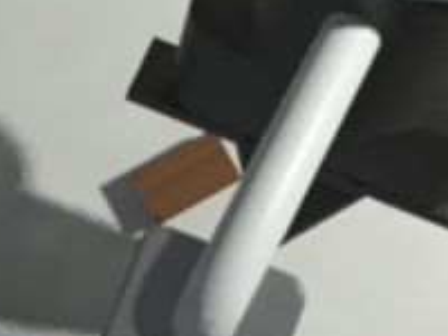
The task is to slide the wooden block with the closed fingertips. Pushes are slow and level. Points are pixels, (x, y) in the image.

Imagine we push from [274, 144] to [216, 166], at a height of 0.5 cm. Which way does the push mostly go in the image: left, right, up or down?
left

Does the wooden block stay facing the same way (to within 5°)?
Yes.
